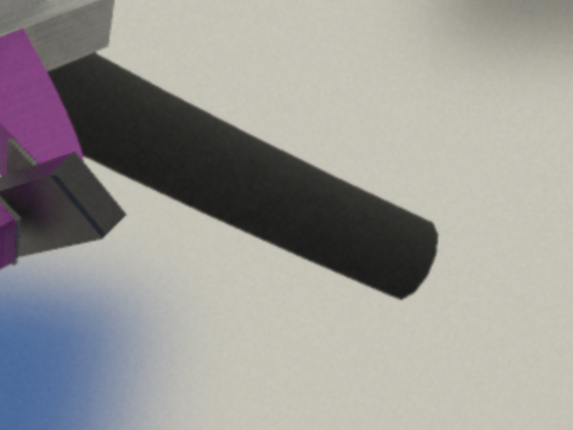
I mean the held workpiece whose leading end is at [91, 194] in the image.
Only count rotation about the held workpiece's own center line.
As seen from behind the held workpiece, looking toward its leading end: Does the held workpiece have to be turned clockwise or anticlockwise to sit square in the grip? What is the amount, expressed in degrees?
anticlockwise, 16°
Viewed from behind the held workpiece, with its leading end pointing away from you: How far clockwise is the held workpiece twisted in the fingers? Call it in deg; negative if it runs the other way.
+16
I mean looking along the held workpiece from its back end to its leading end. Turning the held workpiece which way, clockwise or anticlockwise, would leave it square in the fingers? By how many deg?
anticlockwise, 16°
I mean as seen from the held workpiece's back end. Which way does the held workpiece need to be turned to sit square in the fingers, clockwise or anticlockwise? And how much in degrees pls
anticlockwise, 16°
